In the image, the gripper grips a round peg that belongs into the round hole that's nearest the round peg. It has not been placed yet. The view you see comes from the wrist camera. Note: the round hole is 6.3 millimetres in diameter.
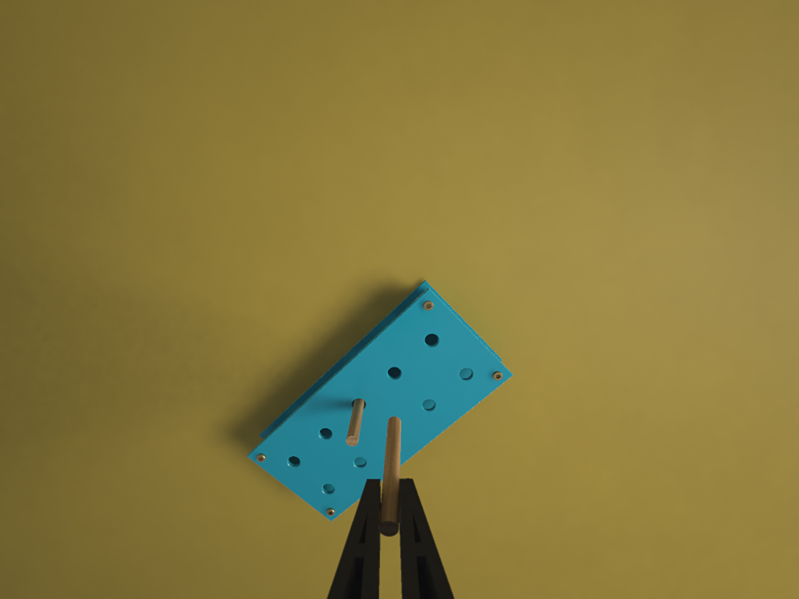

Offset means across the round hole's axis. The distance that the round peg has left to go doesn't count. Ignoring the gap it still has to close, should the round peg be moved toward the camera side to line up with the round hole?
Yes

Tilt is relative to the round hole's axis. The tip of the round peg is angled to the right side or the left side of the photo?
It is angled to the right side.
